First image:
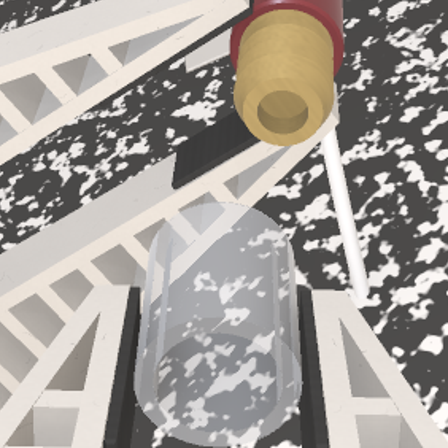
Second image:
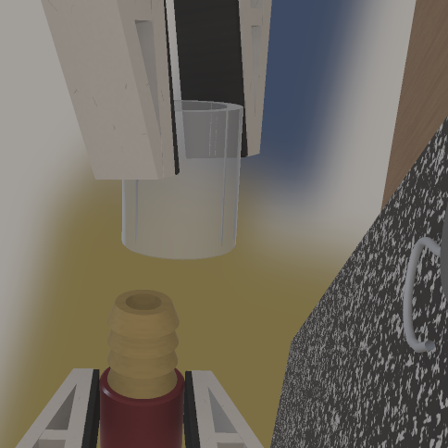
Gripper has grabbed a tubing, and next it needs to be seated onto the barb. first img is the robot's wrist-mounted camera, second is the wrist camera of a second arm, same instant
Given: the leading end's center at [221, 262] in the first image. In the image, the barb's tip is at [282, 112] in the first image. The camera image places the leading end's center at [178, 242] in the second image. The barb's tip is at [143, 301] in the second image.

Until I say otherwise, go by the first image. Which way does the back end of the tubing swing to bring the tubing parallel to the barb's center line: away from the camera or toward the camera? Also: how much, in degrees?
Away, 3°
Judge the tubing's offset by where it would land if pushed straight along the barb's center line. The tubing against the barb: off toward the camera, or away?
away
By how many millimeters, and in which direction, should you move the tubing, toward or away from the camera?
15.4 mm toward the camera
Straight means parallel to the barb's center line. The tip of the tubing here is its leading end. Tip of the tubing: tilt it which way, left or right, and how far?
3° to the right
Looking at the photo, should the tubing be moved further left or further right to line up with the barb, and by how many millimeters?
Further right, 7.8 mm
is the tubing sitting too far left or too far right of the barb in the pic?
too far left
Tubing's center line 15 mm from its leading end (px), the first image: [219, 324]
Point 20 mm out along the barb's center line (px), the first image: [278, 181]
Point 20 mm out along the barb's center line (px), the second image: [145, 222]
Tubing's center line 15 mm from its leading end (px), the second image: [180, 169]
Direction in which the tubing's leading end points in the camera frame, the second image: [-0.01, 0.96, 0.28]
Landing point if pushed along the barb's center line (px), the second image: [175, 335]
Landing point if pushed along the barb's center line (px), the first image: [230, 182]
